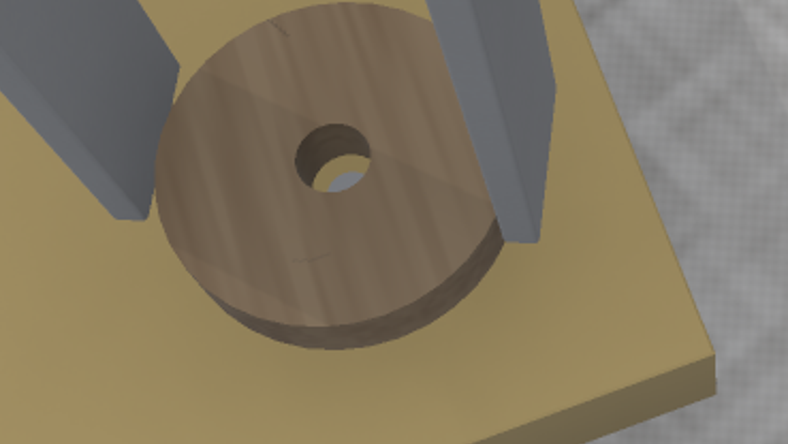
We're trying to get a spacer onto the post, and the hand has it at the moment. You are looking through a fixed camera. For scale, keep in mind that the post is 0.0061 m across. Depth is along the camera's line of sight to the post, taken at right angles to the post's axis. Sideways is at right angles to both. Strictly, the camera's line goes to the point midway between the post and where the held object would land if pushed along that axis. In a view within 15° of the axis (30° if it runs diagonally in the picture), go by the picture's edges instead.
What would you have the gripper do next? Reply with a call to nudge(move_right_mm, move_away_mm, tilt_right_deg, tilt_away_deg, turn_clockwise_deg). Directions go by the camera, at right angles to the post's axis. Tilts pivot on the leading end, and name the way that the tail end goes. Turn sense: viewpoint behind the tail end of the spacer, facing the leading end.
nudge(-0.1, -0.1, 0, 0, 0)
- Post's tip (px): (351, 193)
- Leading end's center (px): (348, 187)
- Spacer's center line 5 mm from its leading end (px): (340, 171)
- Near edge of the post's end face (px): (361, 212)
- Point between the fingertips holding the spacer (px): (339, 152)
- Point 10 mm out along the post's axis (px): (334, 161)
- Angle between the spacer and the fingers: 0 deg
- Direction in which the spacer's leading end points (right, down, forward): [0.01, 0.38, 0.92]
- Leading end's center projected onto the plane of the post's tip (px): (351, 192)
